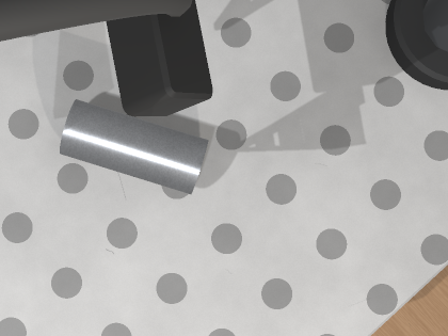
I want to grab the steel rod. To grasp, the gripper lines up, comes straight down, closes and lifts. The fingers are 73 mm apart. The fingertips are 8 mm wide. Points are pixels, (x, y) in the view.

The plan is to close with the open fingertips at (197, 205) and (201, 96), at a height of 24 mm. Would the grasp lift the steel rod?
No.
